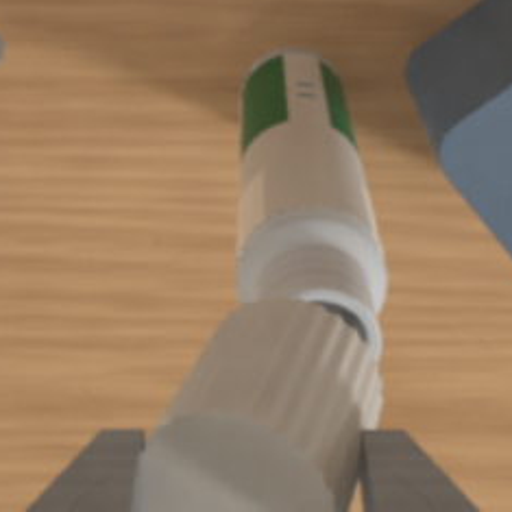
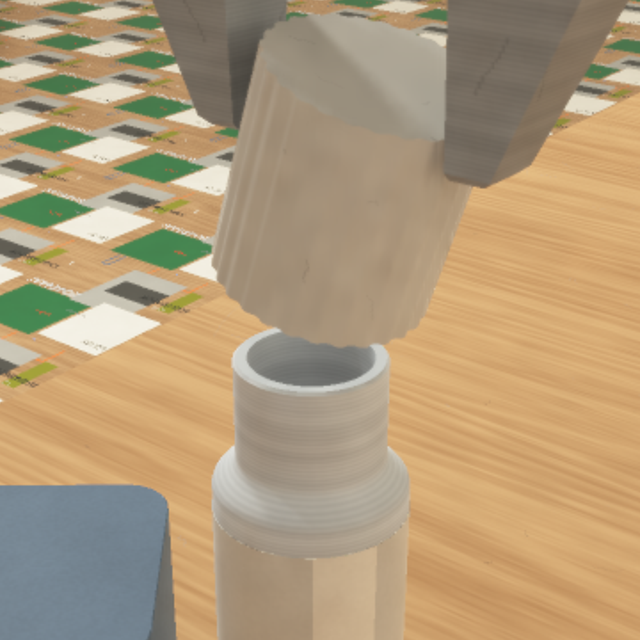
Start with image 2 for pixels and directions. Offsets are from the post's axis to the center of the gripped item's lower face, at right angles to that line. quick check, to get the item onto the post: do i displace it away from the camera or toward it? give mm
away from the camera, 5 mm
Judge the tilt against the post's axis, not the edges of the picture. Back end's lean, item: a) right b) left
a
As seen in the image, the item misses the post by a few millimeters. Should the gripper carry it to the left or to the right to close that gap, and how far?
To the left, 1 mm
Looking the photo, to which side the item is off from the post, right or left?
Right
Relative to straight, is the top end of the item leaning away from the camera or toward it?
It leans 12 degrees toward the camera.
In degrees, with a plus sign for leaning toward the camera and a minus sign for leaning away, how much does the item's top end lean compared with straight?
+12°
